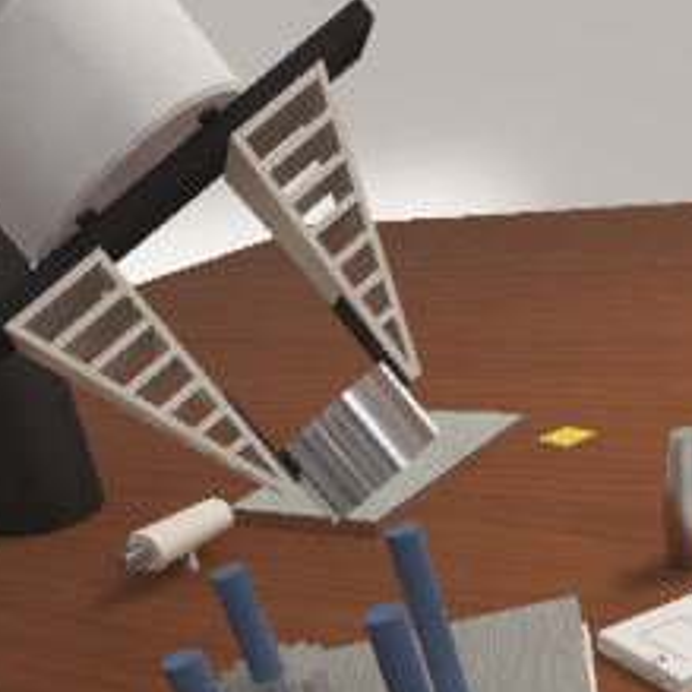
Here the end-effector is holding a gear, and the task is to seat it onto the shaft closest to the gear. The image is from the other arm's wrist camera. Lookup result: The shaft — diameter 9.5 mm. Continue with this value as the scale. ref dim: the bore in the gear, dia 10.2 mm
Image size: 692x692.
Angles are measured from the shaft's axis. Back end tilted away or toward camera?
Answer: away
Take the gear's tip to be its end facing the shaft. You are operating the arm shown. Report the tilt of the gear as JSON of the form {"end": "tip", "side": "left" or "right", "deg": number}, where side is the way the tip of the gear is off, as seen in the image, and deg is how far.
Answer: {"end": "tip", "side": "right", "deg": 22.9}
